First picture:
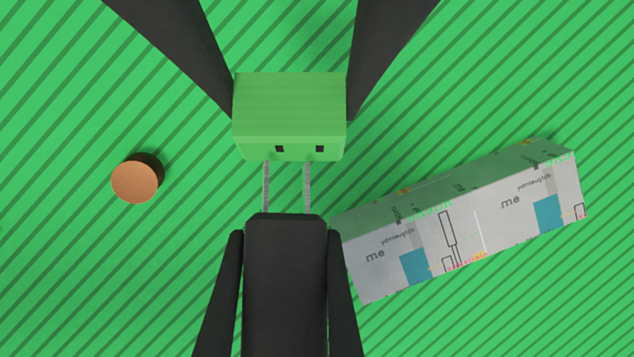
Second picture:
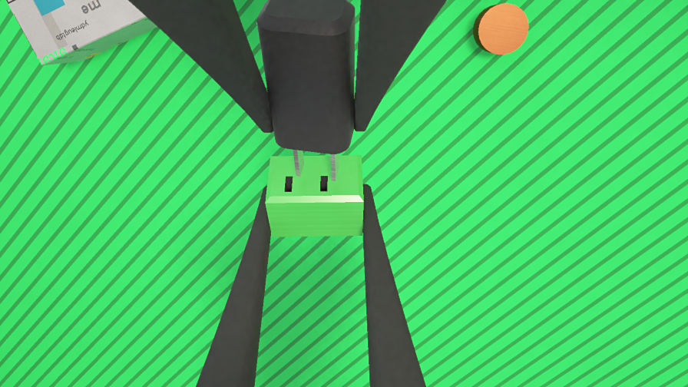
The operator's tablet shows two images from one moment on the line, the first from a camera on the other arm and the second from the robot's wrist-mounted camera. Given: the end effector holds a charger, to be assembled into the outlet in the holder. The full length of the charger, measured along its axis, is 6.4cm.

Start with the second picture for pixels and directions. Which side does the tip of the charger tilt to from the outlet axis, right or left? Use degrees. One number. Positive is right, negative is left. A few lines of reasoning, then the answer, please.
Tip at [317, 172]
50 mm back along its center line: [309, 51]
If it were straight, that would be at [309, 53]
The difference has a component of 0.1 px left
At about 3.6 px/mm, that's 0.1 / 3.6 = 0.0 mm
Its back end leans asin(0.0 / 50) = 0° that way
Answer: 0
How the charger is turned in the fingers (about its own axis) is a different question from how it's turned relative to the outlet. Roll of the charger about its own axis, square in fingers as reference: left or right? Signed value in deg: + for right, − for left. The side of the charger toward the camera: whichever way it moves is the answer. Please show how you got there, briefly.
Across its tip, its midline runs from [298, 170] to [337, 175]
Square in the fingers, that would run from [297, 173] to [337, 172]
So it's rolled about 11° left
Answer: -11
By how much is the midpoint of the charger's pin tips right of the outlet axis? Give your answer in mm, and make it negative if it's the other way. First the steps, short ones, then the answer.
Tip at [317, 172], outlet at [306, 183]
Gap along the axis ≈ 4.2 mm
Pushed straight in, it lands at [318, 180]
Its miss has a component of 12.1 px right
Scale that way ≈ 2.78 px/mm
Offset = 12.1 / 2.78 = 4.4 mm
Answer: 4.4
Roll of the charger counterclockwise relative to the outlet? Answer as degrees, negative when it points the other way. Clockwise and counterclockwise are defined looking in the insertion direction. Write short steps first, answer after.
Across its tip, its midline runs from [298, 170] to [337, 175]
Matched to the outlet, that would run from [297, 173] to [337, 172]
So it's rolled about 11° clockwise
Answer: -11
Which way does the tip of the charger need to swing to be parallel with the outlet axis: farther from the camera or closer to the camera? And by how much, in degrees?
Farther, 1°
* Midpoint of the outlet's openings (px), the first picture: [299, 148]
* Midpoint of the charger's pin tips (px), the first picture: [286, 162]
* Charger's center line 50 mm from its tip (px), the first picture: [283, 328]
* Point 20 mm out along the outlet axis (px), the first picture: [299, 211]
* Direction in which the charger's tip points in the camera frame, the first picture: [0.00, -0.97, 0.23]
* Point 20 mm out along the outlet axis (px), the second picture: [302, 144]
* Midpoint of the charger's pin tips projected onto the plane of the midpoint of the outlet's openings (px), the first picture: [286, 150]
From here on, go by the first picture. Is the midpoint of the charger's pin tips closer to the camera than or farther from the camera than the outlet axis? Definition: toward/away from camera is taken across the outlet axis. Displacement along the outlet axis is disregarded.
Farther
